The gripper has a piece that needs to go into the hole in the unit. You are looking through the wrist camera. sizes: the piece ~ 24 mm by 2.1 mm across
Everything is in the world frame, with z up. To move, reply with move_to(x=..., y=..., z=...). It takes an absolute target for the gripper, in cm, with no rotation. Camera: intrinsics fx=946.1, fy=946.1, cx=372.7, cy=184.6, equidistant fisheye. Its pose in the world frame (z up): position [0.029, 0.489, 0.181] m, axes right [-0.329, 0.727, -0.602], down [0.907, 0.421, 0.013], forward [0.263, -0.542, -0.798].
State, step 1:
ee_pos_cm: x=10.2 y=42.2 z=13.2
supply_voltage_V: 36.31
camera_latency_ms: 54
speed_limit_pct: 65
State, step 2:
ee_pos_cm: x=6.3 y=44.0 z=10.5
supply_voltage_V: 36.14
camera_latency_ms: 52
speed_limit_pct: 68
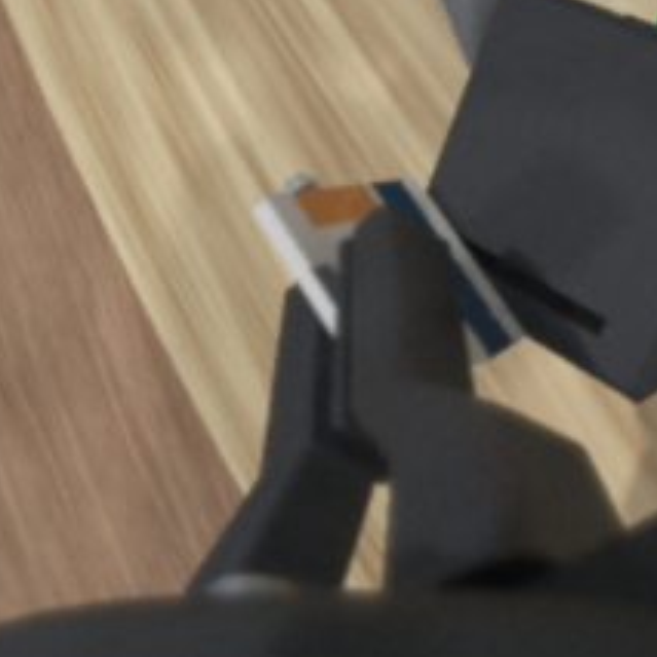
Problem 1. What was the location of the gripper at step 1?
x=10.2 y=42.2 z=13.2
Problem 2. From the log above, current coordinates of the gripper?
x=6.3 y=44.0 z=10.5
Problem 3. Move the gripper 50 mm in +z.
move_to(x=6.3, y=44.0, z=15.5)
